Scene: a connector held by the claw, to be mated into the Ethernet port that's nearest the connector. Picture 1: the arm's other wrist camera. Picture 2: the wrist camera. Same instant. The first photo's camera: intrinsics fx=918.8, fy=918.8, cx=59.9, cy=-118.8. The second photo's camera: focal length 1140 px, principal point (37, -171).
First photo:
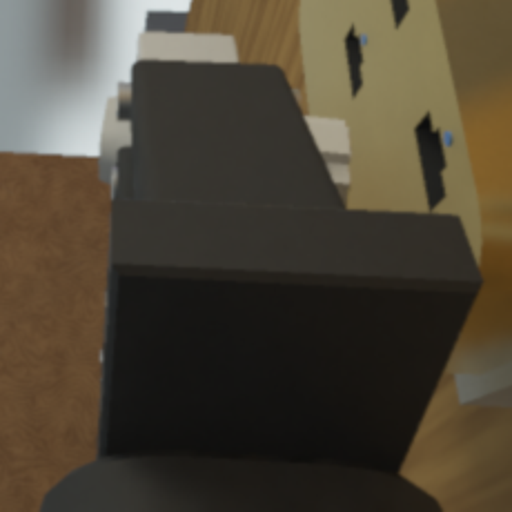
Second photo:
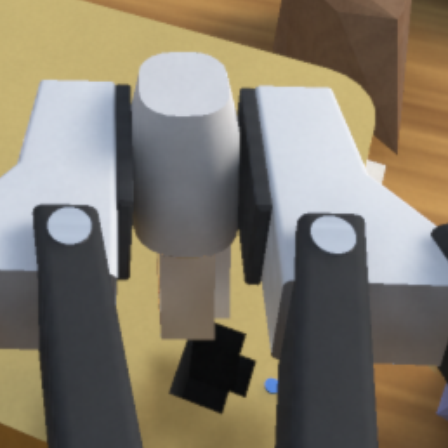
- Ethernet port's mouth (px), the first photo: (429, 160)
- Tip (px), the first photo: (346, 166)
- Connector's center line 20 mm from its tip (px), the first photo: (206, 150)
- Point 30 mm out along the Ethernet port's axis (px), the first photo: (215, 151)
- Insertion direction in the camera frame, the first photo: [1.00, 0.03, -0.04]
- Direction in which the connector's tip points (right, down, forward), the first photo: [0.98, 0.07, -0.19]
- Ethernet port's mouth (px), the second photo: (208, 362)
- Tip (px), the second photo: (184, 303)
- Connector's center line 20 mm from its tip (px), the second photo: (184, 184)
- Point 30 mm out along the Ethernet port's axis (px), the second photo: (226, 217)
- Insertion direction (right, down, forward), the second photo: [0.01, 0.84, 0.55]
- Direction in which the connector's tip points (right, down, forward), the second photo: [0.06, 0.90, 0.42]
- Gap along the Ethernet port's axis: 10.7 mm
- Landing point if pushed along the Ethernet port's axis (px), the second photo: (180, 351)
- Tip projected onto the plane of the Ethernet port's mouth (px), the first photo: (420, 170)
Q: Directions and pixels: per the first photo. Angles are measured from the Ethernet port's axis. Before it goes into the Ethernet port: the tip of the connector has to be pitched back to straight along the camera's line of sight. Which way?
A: Away from the lens
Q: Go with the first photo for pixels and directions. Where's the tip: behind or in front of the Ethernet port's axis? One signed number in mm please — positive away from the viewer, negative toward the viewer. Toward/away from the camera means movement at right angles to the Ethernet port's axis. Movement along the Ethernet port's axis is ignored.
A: 3.7
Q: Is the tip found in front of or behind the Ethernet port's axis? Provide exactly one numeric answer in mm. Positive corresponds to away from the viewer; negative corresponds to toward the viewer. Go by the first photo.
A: 3.7
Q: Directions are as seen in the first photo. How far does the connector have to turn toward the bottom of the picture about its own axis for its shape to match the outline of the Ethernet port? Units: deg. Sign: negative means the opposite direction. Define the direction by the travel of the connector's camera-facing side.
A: 20.5
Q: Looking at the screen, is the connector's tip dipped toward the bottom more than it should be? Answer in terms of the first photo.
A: Yes
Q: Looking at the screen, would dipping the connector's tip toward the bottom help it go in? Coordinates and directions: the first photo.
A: No
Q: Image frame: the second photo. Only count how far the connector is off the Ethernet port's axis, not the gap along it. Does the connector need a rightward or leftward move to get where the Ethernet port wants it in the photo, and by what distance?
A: Rightward, 3.8 mm
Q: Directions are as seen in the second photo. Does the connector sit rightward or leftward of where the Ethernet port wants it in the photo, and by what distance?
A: Leftward, 3.8 mm
